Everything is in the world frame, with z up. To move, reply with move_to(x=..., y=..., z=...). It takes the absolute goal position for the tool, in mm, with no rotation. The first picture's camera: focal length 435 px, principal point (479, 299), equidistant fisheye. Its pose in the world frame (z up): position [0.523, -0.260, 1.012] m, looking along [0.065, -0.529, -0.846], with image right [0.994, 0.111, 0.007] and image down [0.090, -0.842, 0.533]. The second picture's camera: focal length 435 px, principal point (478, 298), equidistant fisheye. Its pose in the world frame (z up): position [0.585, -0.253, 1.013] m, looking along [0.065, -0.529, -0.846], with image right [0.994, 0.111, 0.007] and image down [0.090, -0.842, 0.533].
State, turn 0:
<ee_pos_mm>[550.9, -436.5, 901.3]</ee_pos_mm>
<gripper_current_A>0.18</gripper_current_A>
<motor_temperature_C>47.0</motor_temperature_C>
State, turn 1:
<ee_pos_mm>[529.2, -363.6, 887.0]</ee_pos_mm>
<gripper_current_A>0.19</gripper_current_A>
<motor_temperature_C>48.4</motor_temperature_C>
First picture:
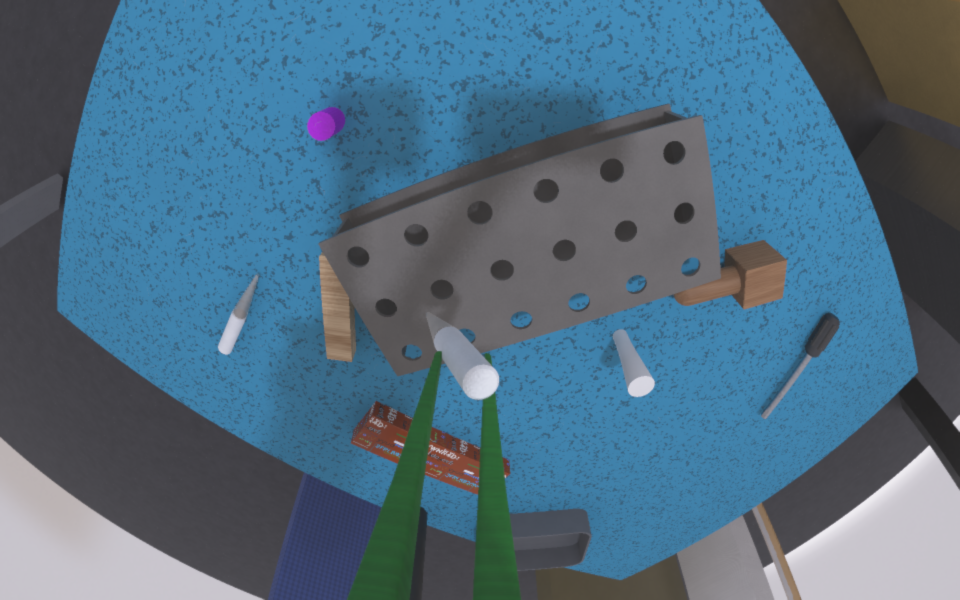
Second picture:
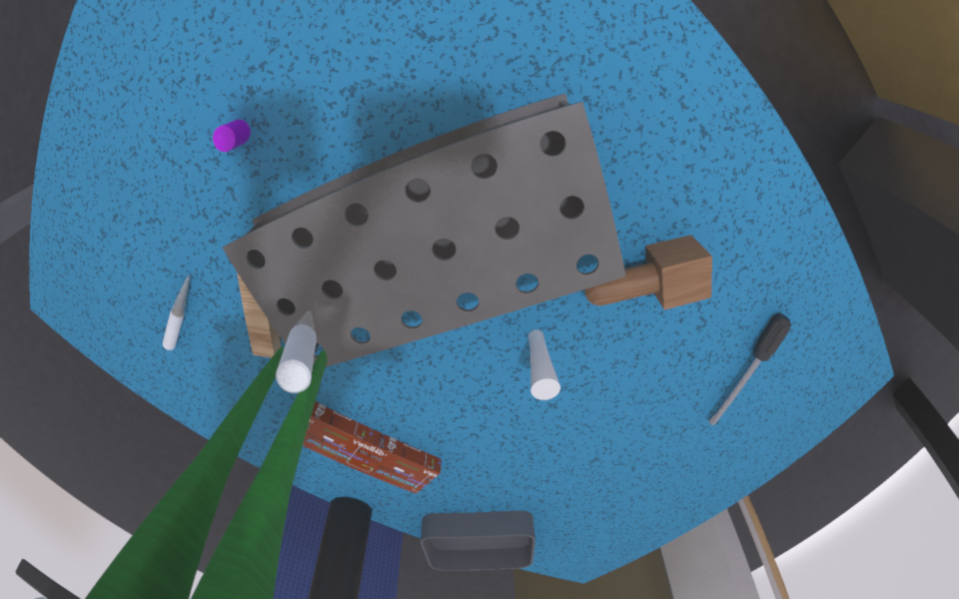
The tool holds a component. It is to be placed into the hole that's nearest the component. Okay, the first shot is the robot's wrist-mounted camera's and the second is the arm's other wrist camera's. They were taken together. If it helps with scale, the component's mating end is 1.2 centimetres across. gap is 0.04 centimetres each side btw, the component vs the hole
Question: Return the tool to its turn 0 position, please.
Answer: move_to(x=550.9, y=-436.5, z=901.3)
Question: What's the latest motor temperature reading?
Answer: 48.4 C
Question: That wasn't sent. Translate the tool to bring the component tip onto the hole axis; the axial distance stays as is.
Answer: move_to(x=534.4, y=-364.8, z=887.0)
